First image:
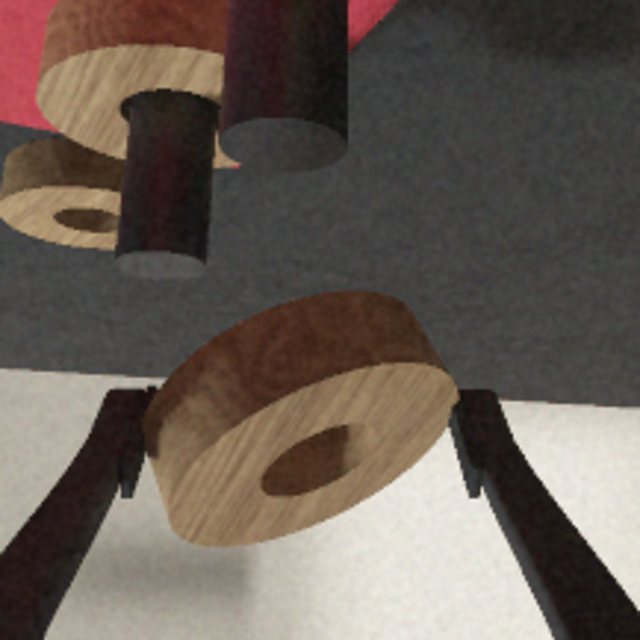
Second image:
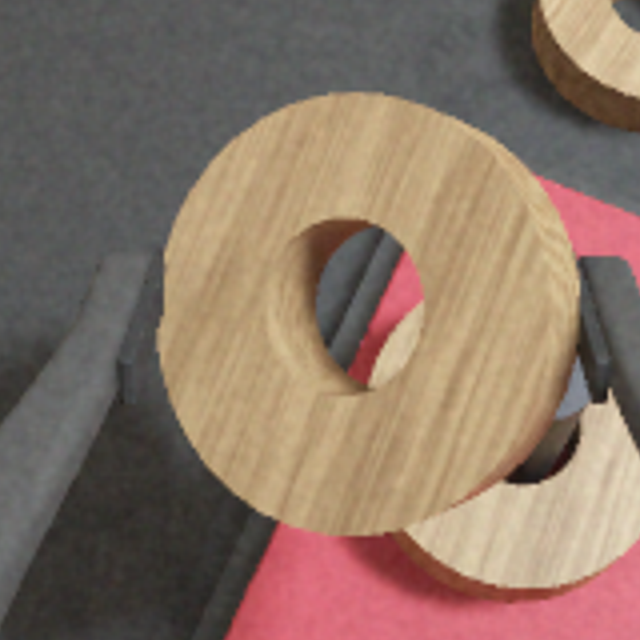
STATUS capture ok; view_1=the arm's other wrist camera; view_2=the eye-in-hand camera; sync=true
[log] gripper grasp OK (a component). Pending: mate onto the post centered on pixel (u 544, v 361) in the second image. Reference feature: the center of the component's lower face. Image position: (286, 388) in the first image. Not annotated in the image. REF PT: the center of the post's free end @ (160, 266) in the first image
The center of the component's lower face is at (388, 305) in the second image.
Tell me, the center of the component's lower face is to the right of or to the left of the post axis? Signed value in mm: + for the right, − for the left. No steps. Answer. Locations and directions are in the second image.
-24.7

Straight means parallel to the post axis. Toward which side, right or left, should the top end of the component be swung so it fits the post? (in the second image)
right

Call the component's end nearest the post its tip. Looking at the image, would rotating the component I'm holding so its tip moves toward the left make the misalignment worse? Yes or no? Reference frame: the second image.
No

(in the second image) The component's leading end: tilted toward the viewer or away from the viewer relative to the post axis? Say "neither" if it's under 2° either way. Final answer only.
away
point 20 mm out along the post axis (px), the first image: (152, 366)
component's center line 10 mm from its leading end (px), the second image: (360, 305)
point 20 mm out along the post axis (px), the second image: (563, 318)
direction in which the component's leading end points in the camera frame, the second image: [0.36, 0.22, 0.91]
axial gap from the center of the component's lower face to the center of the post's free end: 23.6 mm
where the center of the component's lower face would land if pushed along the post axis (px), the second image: (383, 358)
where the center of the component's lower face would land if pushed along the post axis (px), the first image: (290, 269)
